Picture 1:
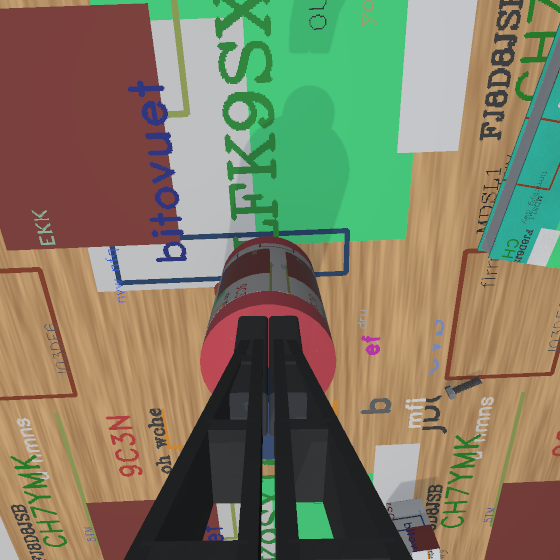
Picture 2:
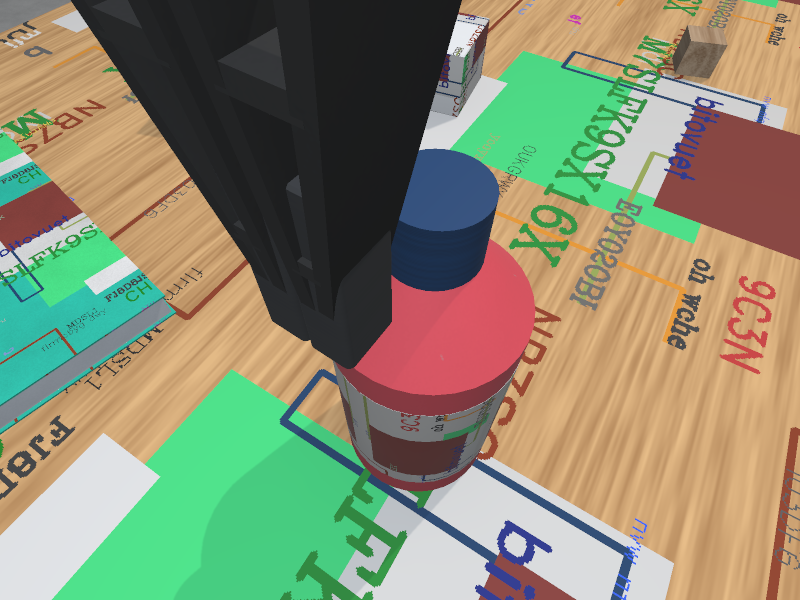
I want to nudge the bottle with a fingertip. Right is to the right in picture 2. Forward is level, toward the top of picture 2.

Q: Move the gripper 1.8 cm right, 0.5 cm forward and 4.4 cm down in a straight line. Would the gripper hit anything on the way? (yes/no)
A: yes
